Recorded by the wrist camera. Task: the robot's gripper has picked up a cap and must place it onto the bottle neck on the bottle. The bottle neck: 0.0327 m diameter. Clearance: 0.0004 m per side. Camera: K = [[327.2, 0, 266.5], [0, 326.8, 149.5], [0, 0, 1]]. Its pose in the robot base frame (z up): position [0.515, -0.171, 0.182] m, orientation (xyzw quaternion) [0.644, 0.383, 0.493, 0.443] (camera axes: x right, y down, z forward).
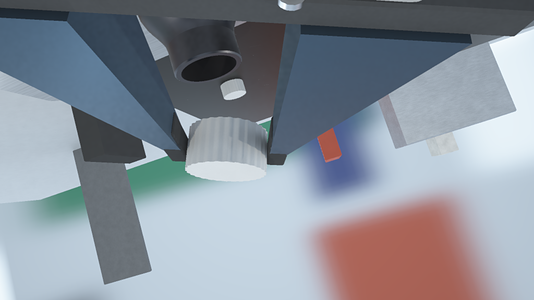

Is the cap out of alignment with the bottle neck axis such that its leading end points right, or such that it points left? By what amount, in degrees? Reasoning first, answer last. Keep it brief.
Leading end at [228, 132]
10 mm back along its center line: [227, 152]
If it were straight, that would be at [234, 152]
The difference has a component of 6.9 px left
At about 2.12 px/mm, that's 6.9 / 2.12 = 3.3 mm
Its rear end leans asin(3.3 / 10) = 19° that way, so its leading end points right
Final answer: 19° right
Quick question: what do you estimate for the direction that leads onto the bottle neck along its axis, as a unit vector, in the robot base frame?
[0.00, 0.00, -1.00]
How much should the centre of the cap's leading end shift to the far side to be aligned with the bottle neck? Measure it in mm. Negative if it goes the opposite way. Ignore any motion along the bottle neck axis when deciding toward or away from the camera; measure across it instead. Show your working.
Leading end at [228, 132], bottle neck at [209, 69]
Gap along the axis ≈ 30.8 mm
Pushed straight on, it lands at [211, 73]
Its miss has a component of 4.7 px to the far side
Scale that way ≈ 0.82 px/mm
Offset = 4.7 / 0.82 = 5.7 mm
Final answer: -5.7
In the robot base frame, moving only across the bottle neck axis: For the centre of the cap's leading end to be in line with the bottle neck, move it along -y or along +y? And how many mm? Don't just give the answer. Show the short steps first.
Move right ≈ -0.3 mm, along [0.29, 0.96, 0.00]
Move to the far side ≈ -5.7 mm, along [0.96, -0.29, 0.00]
y: -0.3 × 0.96 + -5.7 × -0.29 = 1.4 mm
Final answer: 1.4 mm +y
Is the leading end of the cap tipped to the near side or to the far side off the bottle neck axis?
Far side
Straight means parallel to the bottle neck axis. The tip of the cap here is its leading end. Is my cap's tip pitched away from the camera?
Yes.
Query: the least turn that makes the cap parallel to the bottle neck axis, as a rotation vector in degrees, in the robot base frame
[-15, 15, 0]
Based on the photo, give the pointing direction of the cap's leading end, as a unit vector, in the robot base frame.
[0.26, 0.26, -0.93]
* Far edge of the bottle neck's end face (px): [212, 80]
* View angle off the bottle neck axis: 67°
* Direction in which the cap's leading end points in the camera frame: [0.03, -0.95, 0.31]
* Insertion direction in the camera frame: [-0.30, -0.95, 0.12]
